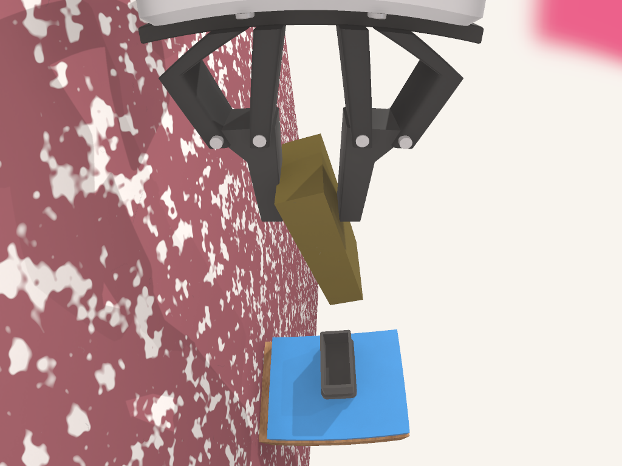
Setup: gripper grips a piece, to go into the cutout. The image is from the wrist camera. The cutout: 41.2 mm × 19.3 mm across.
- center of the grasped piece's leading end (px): (344, 271)
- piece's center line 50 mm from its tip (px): (319, 212)
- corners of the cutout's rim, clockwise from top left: (322, 334), (347, 332), (350, 383), (323, 385)
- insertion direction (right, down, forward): [0.13, 0.66, 0.74]
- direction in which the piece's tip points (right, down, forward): [0.30, 0.63, 0.71]
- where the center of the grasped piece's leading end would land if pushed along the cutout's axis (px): (347, 326)

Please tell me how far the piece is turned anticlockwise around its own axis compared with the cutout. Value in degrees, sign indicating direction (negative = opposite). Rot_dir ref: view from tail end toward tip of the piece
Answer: 0

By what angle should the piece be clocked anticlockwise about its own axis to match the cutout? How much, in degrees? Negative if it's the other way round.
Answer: 0

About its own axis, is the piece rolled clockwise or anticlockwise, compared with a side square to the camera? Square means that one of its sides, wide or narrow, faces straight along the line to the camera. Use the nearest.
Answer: clockwise

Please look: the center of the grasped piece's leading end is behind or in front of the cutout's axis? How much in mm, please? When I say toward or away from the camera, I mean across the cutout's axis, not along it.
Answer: behind, 25.4 mm

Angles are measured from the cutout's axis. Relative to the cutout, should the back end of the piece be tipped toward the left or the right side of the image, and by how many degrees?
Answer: Toward the right side, 10 degrees

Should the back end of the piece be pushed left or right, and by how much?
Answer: Right, 10°

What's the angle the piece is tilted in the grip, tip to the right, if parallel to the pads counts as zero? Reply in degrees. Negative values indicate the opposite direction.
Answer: 17

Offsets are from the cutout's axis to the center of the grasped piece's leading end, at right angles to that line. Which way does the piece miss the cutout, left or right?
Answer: right

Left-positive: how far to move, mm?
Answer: 11.1 mm
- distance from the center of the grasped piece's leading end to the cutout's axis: 27.8 mm
